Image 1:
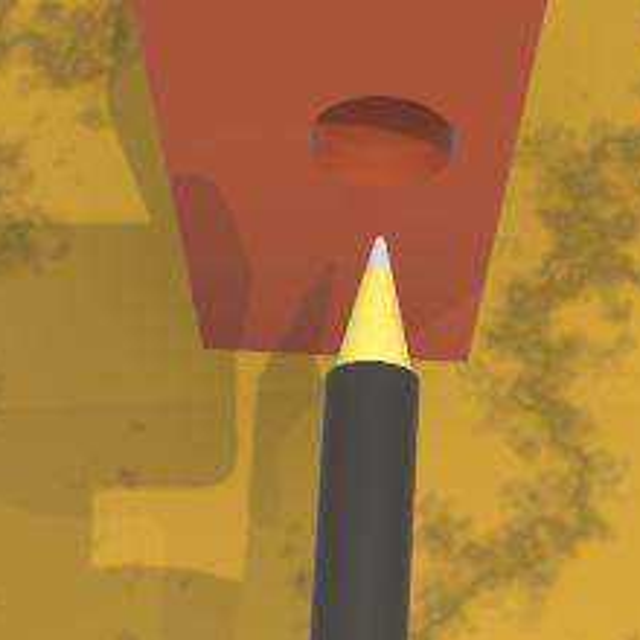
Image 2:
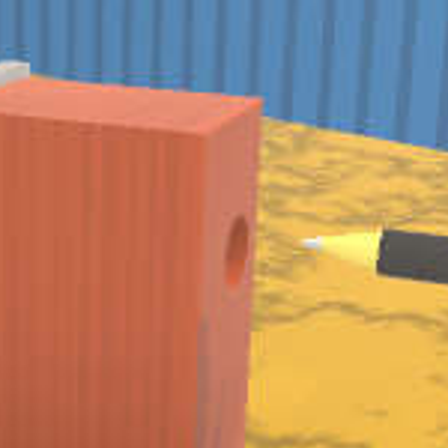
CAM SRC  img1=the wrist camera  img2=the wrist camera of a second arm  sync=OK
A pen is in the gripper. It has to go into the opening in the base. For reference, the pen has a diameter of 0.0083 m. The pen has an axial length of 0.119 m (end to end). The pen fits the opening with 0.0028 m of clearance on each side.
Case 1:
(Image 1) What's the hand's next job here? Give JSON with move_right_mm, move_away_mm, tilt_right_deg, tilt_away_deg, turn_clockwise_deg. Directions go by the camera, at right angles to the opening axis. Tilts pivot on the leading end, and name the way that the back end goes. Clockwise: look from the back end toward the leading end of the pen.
{"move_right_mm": -0.3, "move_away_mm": 3.5, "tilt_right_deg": 0, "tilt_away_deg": 0, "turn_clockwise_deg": 0}
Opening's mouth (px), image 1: (381,144)
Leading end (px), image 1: (380,240)
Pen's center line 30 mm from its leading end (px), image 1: (362,562)
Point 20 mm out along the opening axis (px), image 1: (371,342)
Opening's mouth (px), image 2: (236,252)
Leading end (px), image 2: (303,242)
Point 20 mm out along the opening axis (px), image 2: (348,267)
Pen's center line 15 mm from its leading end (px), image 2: (390,253)
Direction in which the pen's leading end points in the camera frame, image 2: [-0.91, -0.12, 0.41]
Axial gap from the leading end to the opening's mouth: 12 mm
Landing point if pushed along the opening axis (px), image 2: (238,233)
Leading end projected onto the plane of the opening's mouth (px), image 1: (386,121)
